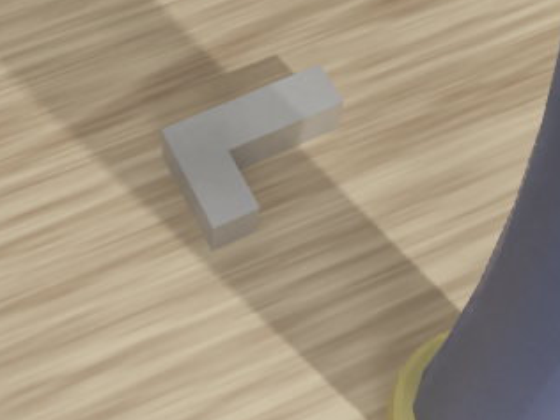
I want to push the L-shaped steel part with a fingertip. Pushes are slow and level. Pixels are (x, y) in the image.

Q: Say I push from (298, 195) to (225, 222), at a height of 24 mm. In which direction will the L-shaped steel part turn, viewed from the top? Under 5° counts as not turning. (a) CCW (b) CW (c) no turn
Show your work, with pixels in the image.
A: In the image, it goes mostly left.
The center of mass is at (242, 148). Projected to the push's height, it's at (243, 141).
The push's line passes below the center of mass.
Pushing left, below the center of mass, turns it clockwise.
Answer: b
